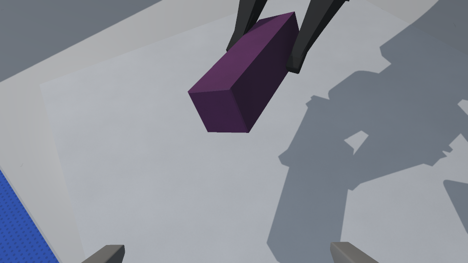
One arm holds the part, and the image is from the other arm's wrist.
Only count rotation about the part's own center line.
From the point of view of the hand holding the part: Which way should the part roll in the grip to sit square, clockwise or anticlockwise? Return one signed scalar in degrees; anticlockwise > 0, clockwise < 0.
+24

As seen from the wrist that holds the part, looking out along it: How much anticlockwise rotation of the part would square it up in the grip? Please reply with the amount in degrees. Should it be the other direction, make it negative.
+24

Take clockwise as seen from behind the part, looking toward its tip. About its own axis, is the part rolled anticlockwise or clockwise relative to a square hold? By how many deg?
24° clockwise

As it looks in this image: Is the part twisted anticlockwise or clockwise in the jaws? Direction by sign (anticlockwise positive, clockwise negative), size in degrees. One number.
+24
